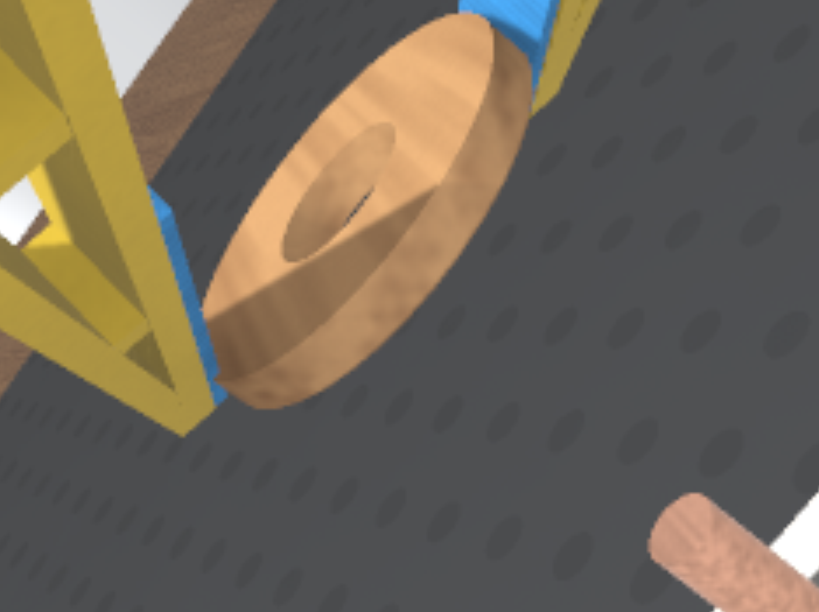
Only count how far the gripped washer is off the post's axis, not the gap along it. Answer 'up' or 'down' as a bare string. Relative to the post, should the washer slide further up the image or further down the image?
down
